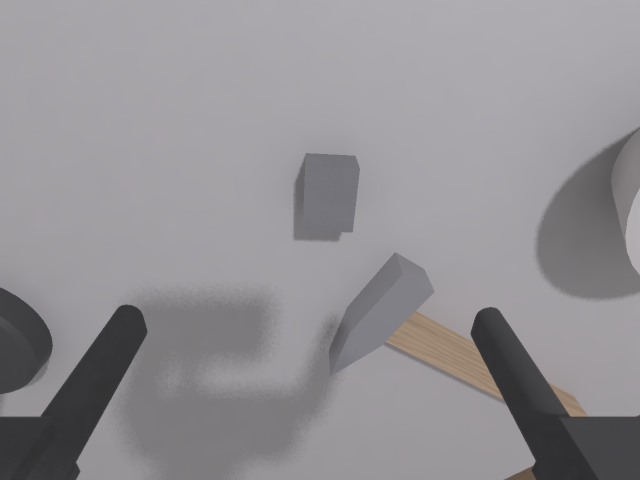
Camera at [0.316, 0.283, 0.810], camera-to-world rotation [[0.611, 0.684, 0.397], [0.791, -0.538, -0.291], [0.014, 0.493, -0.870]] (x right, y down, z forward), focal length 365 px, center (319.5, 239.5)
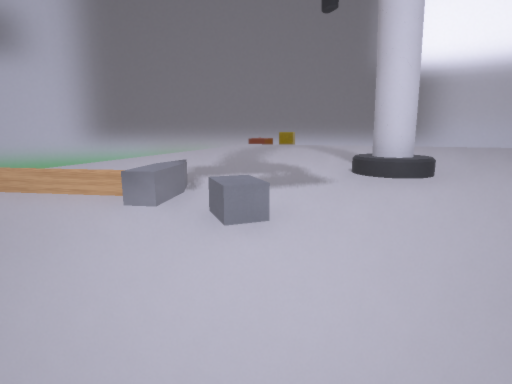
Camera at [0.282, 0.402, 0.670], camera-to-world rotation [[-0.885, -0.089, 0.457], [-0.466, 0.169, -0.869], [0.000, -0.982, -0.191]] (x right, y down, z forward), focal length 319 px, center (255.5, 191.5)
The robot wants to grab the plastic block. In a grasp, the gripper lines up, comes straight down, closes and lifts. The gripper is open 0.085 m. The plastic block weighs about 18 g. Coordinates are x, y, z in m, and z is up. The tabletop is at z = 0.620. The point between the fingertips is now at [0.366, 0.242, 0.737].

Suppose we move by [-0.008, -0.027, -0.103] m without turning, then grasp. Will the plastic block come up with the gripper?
No

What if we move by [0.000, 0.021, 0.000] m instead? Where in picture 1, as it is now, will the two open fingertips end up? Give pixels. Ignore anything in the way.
[204, 277] and [550, 280]
